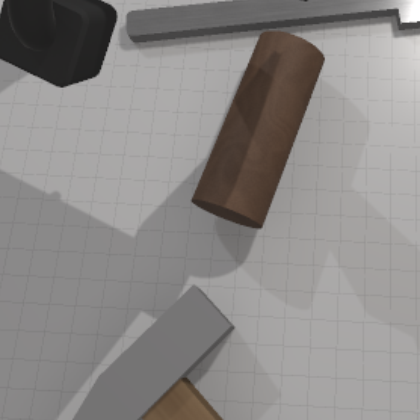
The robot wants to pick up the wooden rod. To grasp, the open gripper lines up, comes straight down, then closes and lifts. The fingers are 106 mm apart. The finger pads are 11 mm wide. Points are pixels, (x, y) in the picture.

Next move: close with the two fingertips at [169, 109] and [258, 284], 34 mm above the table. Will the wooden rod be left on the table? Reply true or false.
true
